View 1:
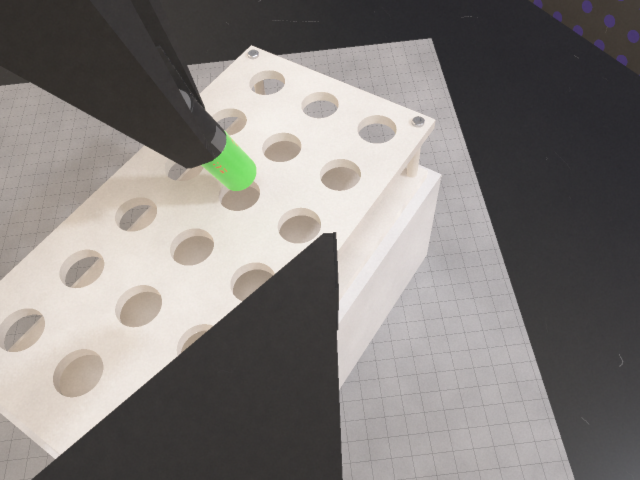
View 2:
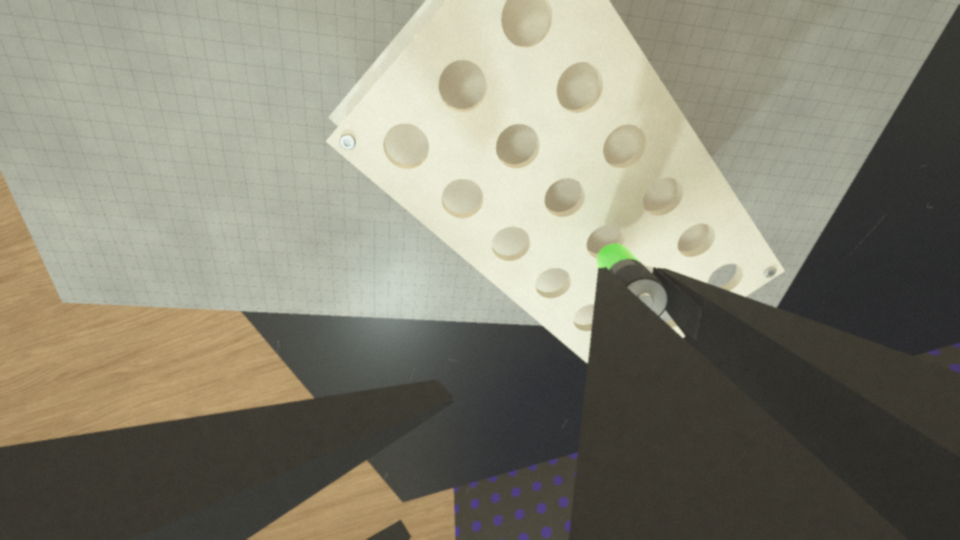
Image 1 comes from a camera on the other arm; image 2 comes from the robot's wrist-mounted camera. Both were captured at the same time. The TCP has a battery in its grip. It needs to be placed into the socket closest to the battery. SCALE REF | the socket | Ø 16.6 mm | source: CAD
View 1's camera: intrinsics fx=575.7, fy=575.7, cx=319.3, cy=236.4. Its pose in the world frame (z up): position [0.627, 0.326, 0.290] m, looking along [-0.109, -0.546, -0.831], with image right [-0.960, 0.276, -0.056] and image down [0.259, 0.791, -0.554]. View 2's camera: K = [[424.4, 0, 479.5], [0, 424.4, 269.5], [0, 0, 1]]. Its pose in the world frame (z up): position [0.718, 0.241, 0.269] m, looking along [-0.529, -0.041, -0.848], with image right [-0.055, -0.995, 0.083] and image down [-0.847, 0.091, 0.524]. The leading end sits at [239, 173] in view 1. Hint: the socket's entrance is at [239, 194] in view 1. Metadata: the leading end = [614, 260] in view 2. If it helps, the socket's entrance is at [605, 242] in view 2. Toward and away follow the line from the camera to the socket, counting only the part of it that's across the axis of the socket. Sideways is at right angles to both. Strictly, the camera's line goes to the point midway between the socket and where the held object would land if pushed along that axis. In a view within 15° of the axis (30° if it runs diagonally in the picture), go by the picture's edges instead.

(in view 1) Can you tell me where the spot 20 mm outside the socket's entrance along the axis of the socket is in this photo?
[230, 160]
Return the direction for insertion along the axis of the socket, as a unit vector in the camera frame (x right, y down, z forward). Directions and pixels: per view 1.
[0.06, 0.55, 0.83]
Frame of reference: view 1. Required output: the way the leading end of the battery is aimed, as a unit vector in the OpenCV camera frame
[0.28, 0.29, 0.91]
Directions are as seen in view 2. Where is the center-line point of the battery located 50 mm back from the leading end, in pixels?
[643, 300]
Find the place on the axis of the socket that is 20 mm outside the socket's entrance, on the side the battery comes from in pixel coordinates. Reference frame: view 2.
[622, 266]
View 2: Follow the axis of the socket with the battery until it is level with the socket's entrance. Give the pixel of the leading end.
[604, 246]
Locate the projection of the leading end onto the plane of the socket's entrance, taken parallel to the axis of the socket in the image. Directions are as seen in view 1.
[244, 193]
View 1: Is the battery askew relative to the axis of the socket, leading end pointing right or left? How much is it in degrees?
Right, 17.1°
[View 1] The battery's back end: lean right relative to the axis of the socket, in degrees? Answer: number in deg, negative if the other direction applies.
-17.1
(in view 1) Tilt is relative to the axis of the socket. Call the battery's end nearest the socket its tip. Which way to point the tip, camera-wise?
Toward the camera.
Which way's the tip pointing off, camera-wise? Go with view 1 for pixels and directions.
Away from the camera.
